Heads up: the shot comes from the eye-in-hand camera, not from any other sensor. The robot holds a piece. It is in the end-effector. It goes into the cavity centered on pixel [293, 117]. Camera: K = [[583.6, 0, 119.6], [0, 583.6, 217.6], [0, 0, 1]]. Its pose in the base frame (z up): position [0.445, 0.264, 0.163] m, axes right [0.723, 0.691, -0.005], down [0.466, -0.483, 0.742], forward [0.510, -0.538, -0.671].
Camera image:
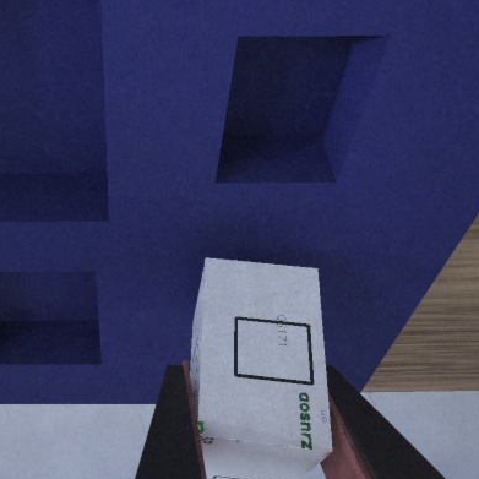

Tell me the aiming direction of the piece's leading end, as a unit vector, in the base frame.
[0.00, 0.17, -0.99]
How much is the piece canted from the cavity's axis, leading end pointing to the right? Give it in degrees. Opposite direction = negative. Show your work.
Leading end at (248, 297)
30 mm back along its center line: (249, 427)
If it were straight, that would be at (270, 421)
The difference has a component of 22.7 px to the left
At about 4.97 px/mm, that's 22.7 / 4.97 = 4.6 mm
Its rear end leans asin(4.6 / 30) = 9° that way, so its leading end points to the right
=> 9
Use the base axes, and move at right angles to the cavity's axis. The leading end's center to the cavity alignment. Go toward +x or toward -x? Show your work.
Move to the right ≈ 16.6 mm, along [0.46, 0.89, 0.00]
Move further from the camera ≈ -43.6 mm, along [0.89, -0.46, 0.00]
x: 16.6 × 0.46 + -43.6 × 0.89 = -31.2 mm
=> -x
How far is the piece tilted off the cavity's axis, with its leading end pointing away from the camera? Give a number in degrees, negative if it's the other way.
-5
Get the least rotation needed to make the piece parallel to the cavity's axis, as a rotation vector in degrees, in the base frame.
[-10, 0, 0]
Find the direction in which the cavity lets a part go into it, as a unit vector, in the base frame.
[0.00, 0.00, -1.00]
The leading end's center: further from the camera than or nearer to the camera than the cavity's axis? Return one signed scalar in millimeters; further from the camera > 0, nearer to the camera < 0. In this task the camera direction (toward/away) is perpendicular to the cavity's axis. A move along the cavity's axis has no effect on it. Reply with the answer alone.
43.6
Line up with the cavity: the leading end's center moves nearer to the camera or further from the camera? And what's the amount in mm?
nearer, 43.6 mm
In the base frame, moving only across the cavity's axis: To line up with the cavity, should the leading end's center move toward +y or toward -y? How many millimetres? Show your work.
Move to the right ≈ 16.6 mm, along [0.46, 0.89, 0.00]
Move further from the camera ≈ -43.6 mm, along [0.89, -0.46, 0.00]
y: 16.6 × 0.89 + -43.6 × -0.46 = 34.8 mm
=> +y, 34.8 mm
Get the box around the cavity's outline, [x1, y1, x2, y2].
[215, 35, 391, 183]
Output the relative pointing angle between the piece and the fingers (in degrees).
33 degrees
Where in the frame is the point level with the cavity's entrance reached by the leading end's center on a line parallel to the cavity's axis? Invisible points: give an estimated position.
(244, 269)
